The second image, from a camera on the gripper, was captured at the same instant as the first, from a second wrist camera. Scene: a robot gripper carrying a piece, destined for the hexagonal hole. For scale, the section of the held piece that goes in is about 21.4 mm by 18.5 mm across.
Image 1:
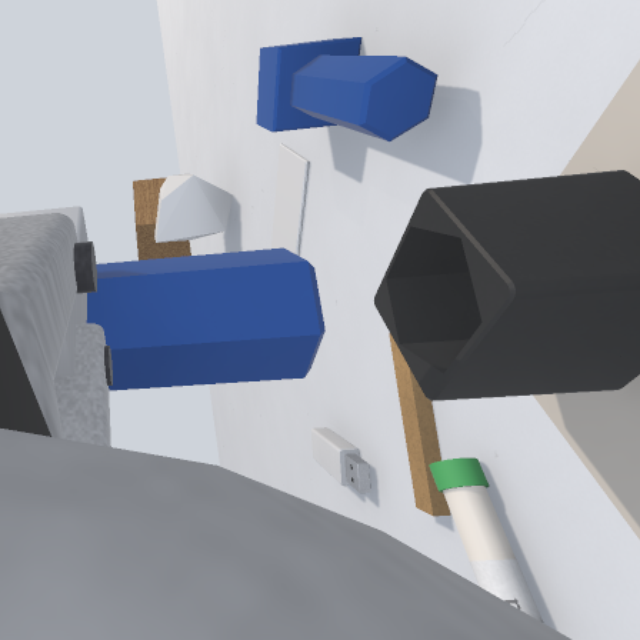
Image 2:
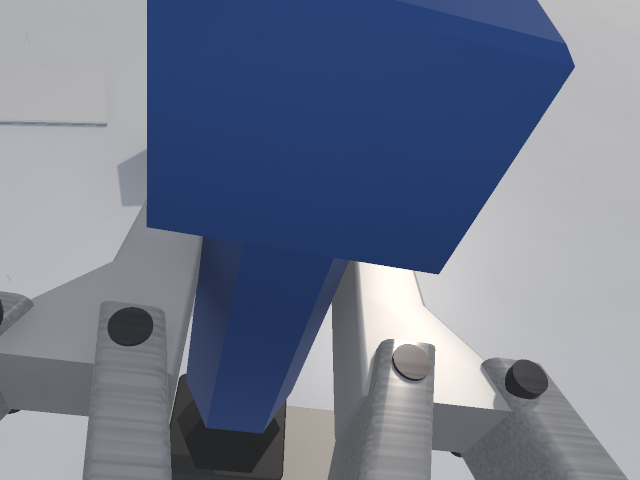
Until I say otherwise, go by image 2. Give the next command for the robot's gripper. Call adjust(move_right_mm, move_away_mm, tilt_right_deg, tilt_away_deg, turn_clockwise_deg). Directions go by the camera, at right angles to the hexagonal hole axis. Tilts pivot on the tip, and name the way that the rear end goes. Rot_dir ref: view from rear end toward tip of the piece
adjust(0.0, 0.6, 0, 0, 0)
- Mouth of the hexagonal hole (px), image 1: [426, 297]
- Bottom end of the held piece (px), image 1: [301, 310]
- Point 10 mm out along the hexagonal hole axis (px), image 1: [360, 302]
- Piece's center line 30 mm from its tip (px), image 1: [114, 324]
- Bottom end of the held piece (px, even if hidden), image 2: [238, 388]
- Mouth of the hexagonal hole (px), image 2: [229, 424]
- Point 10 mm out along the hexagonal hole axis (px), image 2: [234, 405]
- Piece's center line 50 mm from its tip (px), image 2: [286, 218]
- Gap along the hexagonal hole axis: 0.0193 m
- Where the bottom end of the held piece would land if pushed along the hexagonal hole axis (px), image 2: [228, 426]
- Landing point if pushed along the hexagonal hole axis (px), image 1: [428, 300]
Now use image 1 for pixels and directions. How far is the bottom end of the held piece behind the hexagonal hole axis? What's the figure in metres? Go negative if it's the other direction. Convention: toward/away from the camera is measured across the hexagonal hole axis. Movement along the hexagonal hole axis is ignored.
-0.0003
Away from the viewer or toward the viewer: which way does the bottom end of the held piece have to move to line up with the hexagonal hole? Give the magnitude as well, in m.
Away, 0.0003 m
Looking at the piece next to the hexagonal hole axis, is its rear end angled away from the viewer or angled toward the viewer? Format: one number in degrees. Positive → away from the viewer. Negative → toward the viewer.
0
